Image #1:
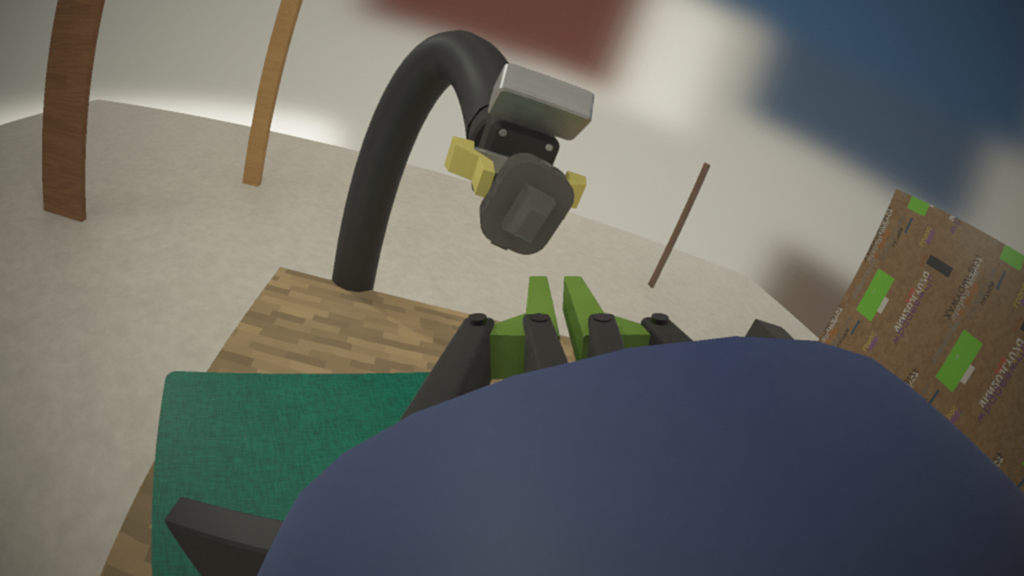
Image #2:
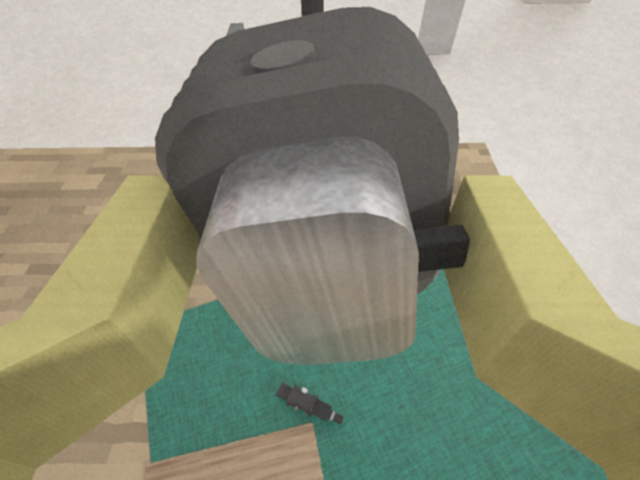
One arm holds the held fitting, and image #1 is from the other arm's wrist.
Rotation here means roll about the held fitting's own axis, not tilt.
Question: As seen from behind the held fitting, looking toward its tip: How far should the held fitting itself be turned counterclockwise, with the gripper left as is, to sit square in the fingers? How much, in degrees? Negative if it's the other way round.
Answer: -11
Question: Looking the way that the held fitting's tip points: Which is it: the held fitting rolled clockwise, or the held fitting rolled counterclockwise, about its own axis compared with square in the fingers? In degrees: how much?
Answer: 11° counterclockwise
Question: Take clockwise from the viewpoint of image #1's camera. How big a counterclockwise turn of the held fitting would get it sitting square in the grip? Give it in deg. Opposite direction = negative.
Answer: 11
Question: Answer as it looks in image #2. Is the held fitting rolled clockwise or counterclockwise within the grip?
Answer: counterclockwise
